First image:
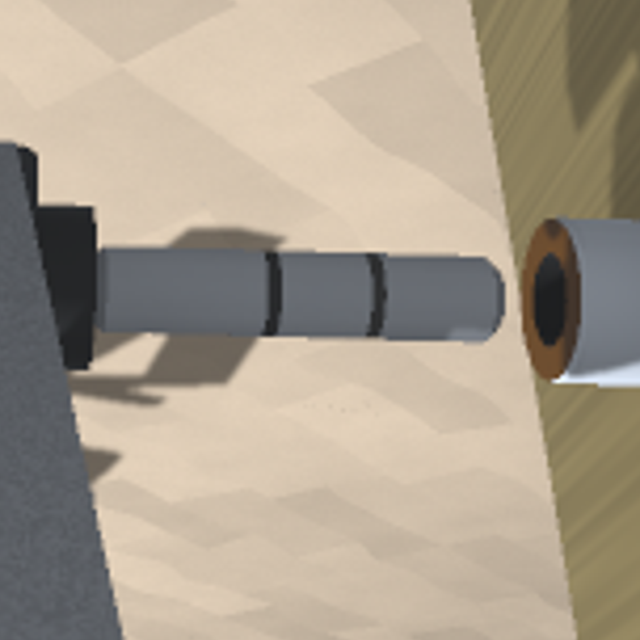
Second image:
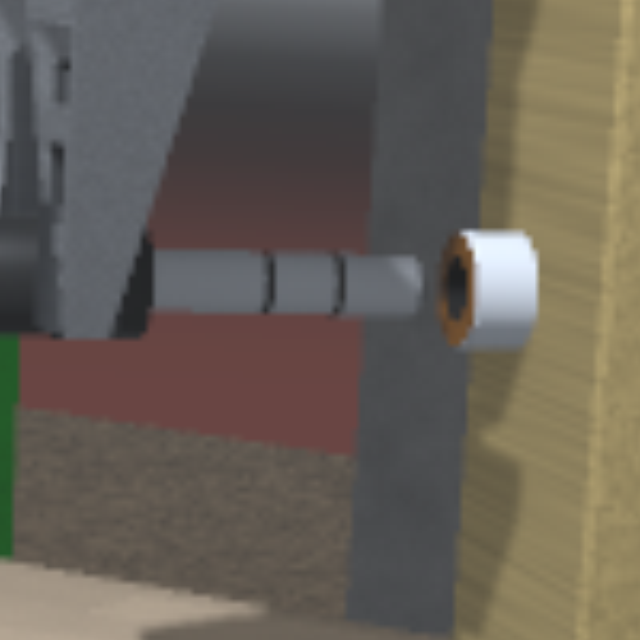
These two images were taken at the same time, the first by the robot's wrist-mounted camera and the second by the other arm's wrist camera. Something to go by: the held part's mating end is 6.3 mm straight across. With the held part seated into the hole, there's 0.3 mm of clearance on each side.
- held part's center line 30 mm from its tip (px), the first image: (90, 288)
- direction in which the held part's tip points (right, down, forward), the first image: [1.00, 0.03, 0.04]
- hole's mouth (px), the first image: (549, 299)
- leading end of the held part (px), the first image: (495, 299)

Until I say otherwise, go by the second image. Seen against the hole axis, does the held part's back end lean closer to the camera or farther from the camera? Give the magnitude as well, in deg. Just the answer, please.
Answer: 0.0 degrees
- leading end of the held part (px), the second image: (419, 286)
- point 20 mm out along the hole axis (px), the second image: (273, 285)
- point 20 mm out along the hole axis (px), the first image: (281, 291)
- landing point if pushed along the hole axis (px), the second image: (456, 287)

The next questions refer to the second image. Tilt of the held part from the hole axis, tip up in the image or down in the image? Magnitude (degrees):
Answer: down, 0.1 degrees

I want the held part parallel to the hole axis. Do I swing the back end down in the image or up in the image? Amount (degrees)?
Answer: down, 0.1 degrees

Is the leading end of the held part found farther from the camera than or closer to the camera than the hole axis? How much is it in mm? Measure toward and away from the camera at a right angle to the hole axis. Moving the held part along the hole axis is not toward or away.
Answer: farther, 0.1 mm
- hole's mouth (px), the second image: (456, 289)
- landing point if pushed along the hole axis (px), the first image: (550, 301)
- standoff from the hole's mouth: 4.1 mm
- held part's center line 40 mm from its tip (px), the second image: (41, 276)
